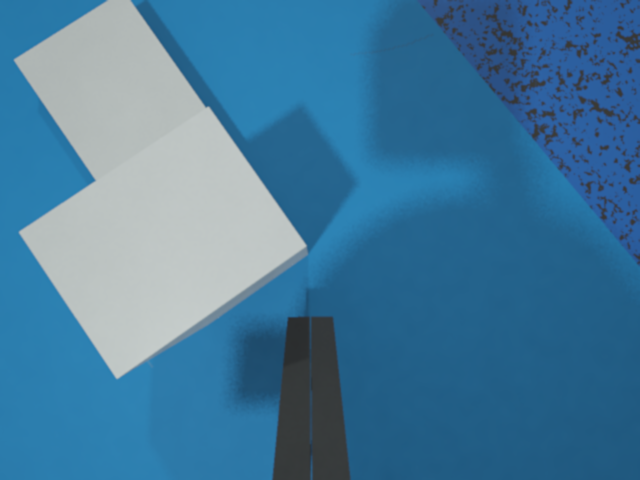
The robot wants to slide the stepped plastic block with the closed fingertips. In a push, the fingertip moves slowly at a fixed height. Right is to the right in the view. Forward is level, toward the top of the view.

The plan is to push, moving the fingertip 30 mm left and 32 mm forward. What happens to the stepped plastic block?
It slides along with almost no turn.

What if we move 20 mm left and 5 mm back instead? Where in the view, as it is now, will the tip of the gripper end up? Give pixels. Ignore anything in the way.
(237, 354)

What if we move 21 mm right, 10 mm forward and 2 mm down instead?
(382, 298)

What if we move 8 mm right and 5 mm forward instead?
(338, 319)
